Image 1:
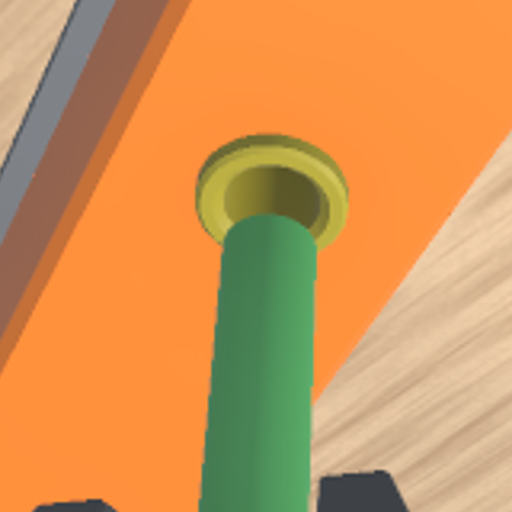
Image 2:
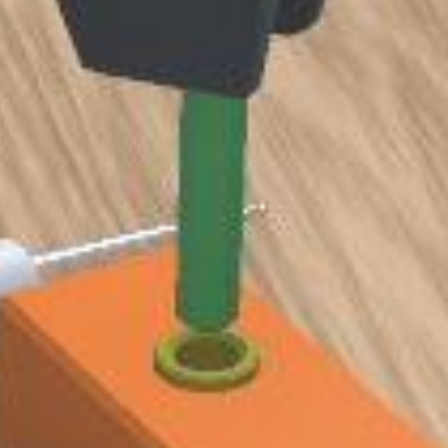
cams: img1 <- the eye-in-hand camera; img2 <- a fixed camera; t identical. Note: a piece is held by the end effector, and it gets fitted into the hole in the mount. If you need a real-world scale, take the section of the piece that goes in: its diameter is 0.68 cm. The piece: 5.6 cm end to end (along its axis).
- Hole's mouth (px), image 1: [271, 209]
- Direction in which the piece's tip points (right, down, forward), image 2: [-0.01, 0.75, 0.66]
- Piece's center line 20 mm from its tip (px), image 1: [257, 452]

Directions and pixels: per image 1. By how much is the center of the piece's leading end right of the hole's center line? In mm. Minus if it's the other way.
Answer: 0.0

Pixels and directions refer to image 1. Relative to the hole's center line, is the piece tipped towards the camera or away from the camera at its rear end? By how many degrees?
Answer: 0.0°
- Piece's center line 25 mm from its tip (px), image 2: [214, 104]
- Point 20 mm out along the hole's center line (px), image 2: [212, 182]
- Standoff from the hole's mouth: 3.8 mm
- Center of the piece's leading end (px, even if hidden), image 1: [270, 243]
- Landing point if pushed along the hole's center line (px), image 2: [206, 349]
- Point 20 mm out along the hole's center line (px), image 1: [259, 409]
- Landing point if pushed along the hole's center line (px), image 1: [272, 208]
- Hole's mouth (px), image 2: [206, 349]
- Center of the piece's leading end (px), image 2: [207, 318]

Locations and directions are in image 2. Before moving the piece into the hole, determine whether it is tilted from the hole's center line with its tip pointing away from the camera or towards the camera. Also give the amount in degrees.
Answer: 0.0°
